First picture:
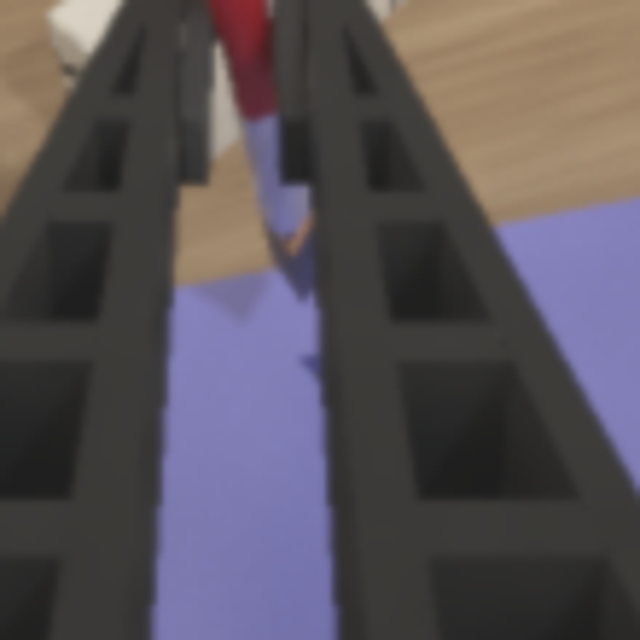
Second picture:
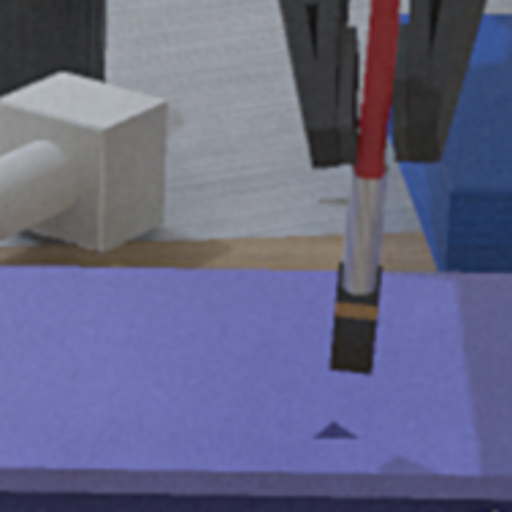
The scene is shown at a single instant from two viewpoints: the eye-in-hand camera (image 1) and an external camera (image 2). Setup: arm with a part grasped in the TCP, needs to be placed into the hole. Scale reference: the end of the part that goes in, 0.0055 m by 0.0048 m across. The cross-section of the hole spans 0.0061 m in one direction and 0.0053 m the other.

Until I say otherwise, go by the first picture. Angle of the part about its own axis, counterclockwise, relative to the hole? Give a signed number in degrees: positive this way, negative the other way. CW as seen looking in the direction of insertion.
-8
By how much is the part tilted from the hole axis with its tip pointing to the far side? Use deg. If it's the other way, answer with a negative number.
-1
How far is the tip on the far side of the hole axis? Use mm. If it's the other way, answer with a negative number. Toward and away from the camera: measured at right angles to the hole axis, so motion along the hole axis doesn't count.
3
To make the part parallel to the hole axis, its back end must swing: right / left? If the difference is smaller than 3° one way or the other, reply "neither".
neither
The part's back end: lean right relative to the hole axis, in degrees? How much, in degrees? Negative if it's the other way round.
-2
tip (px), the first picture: (302, 275)
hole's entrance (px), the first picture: (331, 369)
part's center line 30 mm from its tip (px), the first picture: (251, 53)
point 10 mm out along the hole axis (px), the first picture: (322, 308)
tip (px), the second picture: (351, 368)
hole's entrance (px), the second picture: (335, 432)
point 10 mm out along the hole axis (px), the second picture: (339, 361)
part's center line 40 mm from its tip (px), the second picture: (379, 70)
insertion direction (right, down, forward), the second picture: [0.00, 0.94, 0.34]
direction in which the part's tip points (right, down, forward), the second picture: [-0.04, 0.94, 0.35]
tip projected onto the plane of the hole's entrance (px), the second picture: (347, 443)
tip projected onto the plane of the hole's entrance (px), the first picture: (313, 340)
